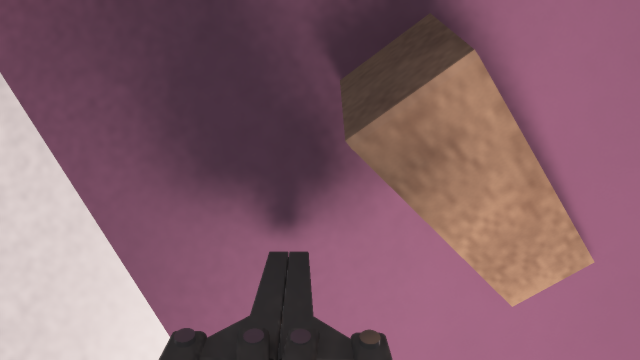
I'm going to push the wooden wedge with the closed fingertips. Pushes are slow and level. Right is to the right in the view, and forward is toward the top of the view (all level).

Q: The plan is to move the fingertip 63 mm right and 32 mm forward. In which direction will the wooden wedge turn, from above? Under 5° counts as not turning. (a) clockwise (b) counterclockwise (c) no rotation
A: b

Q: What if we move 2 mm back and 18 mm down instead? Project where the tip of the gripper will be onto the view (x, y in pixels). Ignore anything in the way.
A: [293, 250]
